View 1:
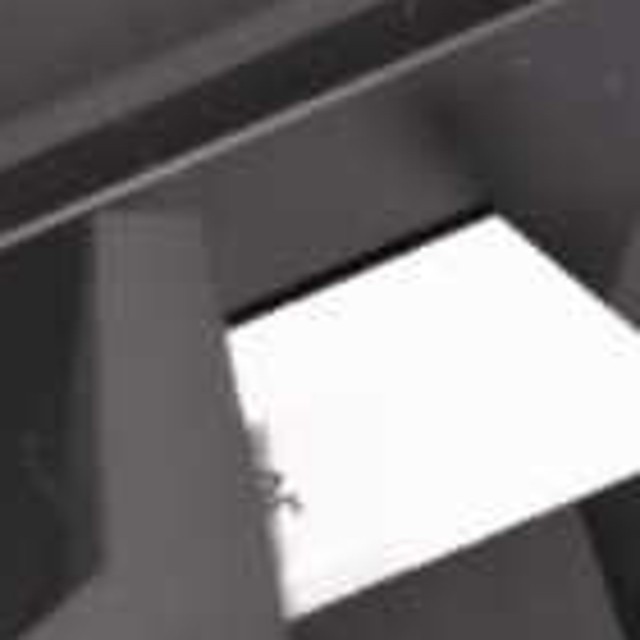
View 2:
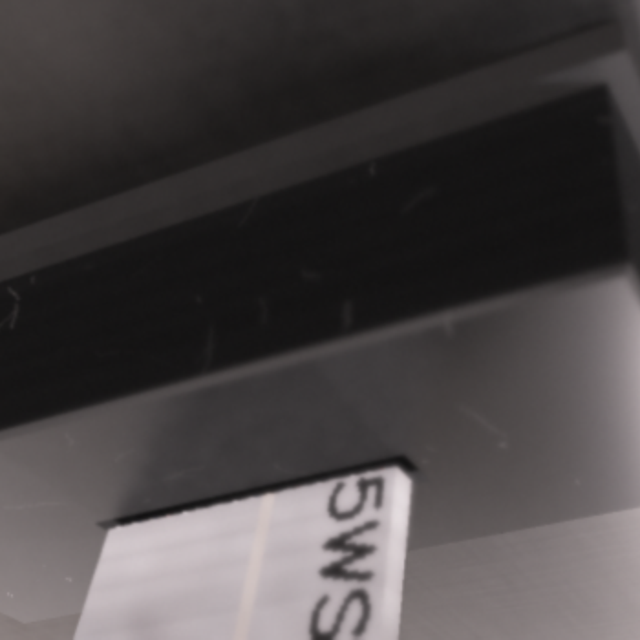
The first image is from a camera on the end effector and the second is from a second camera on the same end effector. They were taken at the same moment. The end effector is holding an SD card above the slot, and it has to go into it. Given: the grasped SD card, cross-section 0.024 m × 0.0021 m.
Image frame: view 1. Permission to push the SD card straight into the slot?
Yes. It's lined up and straight, so push it straight in.
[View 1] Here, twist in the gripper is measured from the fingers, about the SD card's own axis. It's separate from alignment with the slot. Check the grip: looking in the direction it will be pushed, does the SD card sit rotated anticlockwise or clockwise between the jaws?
It sits rotated anticlockwise between the jaws.
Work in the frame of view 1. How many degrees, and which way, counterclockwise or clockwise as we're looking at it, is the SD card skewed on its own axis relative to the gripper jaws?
24.6 degrees counterclockwise
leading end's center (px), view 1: [319, 311]
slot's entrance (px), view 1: [317, 307]
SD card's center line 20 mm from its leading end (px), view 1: [409, 426]
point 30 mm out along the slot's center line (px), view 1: [463, 494]
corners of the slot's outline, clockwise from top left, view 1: [123, 368], [494, 206], [512, 246], [141, 408]
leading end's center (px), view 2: [254, 503]
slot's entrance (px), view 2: [256, 502]
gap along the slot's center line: 0.2 mm
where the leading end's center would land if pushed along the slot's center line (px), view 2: [254, 501]
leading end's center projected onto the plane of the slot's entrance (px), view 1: [318, 311]
